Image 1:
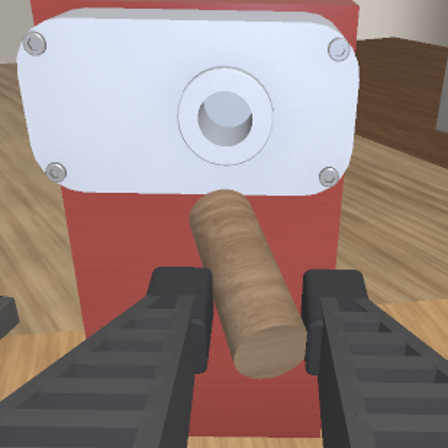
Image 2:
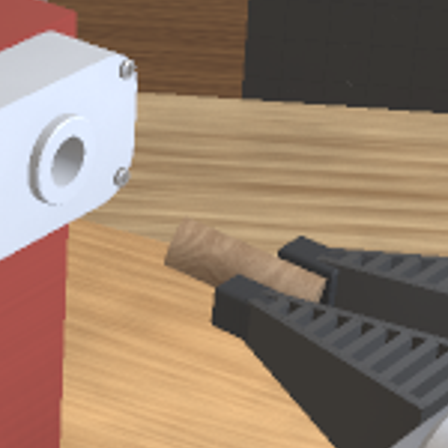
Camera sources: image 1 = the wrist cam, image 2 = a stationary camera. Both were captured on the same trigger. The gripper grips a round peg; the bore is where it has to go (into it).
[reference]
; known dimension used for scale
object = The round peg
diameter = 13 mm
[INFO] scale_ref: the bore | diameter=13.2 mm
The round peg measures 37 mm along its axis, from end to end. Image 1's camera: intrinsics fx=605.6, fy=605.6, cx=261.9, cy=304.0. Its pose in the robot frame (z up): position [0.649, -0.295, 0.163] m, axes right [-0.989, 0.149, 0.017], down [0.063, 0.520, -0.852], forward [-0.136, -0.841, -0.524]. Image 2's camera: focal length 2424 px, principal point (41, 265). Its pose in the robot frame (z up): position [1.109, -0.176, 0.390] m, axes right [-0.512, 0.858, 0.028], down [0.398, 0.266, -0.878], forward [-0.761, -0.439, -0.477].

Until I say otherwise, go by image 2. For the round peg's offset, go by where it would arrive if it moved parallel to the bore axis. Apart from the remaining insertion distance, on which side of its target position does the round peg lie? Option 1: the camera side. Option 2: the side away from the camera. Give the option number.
2
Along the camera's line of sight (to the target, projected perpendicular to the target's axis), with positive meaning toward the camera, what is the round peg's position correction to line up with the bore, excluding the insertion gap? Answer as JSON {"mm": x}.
{"mm": 6}
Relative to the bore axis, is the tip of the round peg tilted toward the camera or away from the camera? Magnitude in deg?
21 degrees toward
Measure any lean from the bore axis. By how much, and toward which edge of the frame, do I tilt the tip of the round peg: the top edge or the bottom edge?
3° toward the bottom edge
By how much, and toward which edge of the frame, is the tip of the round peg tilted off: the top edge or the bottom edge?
3° toward the top edge
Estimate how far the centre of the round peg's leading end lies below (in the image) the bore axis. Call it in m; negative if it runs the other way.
0.009
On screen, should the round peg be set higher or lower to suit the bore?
higher
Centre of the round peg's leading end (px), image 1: (220, 216)
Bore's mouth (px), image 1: (225, 119)
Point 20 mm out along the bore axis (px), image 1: (220, 144)
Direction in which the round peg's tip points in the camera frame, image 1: [-0.27, -0.69, 0.67]
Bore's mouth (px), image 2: (68, 161)
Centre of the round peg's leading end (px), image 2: (175, 241)
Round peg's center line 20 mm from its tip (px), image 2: (250, 274)
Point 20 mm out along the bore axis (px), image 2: (131, 186)
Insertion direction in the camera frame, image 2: [-0.77, -0.32, 0.55]
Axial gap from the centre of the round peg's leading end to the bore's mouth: 0.034 m
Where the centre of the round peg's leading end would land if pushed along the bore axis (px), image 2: (68, 198)
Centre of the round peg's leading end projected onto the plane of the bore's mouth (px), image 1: (228, 162)
